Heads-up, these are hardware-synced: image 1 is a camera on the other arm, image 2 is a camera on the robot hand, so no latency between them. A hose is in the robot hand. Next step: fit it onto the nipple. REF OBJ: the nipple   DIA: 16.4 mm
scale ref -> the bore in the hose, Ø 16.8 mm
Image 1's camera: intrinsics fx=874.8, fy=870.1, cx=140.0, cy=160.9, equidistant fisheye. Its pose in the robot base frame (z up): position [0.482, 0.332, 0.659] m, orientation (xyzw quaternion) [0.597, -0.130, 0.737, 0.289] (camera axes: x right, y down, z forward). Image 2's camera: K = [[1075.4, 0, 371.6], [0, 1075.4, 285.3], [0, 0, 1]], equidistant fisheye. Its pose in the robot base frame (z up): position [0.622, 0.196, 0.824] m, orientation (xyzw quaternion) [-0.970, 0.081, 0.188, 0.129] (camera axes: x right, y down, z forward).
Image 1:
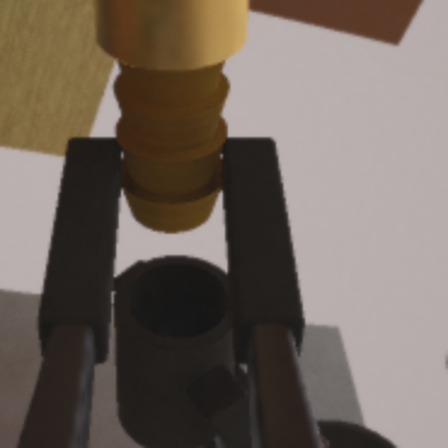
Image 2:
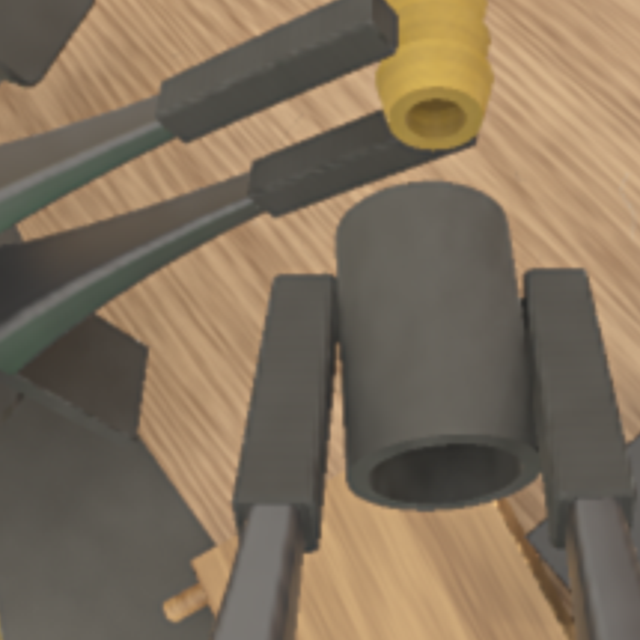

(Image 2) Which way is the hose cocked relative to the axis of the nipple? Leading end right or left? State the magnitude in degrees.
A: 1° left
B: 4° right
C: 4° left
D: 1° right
C
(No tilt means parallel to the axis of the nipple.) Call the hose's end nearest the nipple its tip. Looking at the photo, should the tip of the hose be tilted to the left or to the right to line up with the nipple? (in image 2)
To the right.
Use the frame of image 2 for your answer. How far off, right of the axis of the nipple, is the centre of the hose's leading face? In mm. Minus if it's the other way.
-2.1
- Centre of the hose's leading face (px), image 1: [178, 299]
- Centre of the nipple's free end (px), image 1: [171, 206]
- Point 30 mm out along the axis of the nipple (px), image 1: [171, 337]
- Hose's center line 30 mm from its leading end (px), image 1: [172, 401]
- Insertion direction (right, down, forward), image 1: [-0.02, -0.81, -0.59]
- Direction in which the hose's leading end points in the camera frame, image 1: [0.00, -0.77, -0.64]
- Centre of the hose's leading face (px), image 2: [421, 233]
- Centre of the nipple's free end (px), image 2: [435, 119]
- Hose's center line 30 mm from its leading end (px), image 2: [443, 458]
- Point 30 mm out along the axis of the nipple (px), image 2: [441, 313]
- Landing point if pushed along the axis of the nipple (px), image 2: [419, 119]
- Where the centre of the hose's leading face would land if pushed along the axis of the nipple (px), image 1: [178, 214]
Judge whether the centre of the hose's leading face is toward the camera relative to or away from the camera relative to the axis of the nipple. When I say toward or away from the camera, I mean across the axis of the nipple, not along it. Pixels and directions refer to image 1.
Toward
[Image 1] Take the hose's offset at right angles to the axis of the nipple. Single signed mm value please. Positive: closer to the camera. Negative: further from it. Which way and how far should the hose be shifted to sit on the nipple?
-1.8
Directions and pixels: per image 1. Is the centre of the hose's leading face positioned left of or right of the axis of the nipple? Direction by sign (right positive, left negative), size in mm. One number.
1.1
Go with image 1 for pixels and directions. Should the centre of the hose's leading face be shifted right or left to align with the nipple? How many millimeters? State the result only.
Left, 1.1 mm
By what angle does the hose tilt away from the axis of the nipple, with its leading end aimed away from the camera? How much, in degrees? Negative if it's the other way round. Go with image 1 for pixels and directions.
-3
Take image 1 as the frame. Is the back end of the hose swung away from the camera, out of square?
Yes
